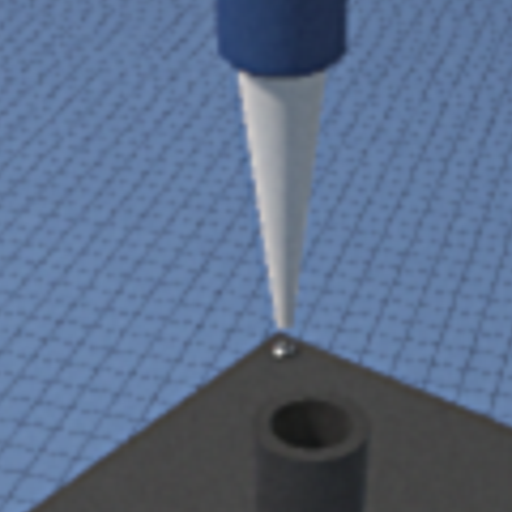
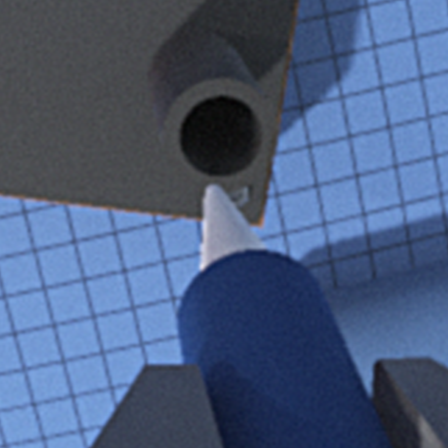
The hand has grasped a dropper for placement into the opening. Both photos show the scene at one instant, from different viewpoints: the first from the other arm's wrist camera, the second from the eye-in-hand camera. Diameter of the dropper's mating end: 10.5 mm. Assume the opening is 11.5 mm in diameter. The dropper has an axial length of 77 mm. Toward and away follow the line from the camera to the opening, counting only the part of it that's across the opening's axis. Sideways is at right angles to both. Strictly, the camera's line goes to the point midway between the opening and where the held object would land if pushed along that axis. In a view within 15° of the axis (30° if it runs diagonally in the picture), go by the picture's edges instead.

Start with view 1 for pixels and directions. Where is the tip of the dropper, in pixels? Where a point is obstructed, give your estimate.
(285, 324)

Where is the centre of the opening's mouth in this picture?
(311, 424)

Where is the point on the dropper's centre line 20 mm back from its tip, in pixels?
(283, 187)

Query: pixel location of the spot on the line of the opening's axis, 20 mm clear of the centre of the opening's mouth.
(314, 298)

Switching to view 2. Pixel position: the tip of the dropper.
(213, 192)

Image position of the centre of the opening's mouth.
(220, 136)

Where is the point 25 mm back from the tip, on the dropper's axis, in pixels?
(237, 269)

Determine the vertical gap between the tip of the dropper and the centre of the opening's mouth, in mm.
17

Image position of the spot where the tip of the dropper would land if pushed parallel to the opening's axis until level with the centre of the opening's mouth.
(201, 157)

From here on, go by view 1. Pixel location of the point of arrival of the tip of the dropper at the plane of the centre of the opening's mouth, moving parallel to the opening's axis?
(284, 429)

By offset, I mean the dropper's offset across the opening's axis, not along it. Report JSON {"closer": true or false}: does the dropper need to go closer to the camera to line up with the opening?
{"closer": false}

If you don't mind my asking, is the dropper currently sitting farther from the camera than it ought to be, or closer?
closer

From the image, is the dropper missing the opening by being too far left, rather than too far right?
Yes

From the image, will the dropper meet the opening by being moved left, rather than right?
No

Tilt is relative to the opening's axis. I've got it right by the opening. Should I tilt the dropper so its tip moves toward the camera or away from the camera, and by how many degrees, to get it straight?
Tip toward the camera, 2°

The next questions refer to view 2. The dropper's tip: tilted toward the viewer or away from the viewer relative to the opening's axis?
toward

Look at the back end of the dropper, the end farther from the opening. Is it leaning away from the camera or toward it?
Away
